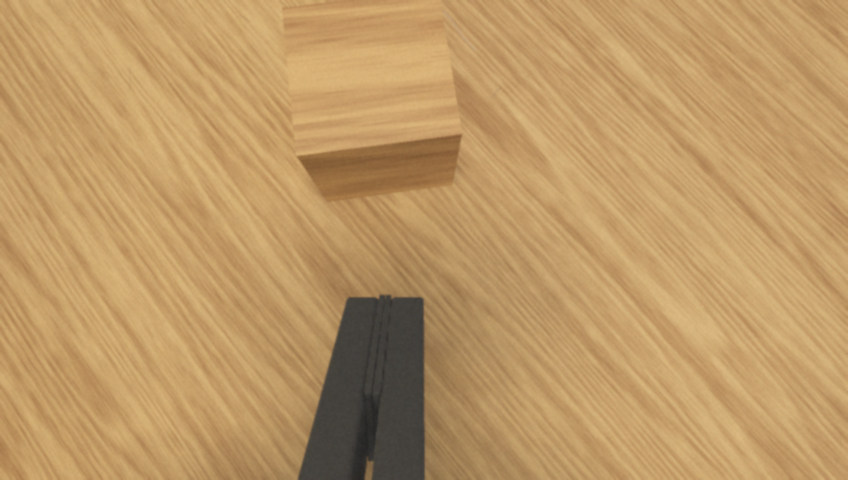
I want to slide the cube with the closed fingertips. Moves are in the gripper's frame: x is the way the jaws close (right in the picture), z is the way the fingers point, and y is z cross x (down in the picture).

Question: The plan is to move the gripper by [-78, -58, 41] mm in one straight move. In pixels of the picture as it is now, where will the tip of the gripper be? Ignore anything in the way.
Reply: [127, 83]

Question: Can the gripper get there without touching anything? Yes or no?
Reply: Yes

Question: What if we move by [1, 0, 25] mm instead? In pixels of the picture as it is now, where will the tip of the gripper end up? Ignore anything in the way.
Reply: [393, 278]
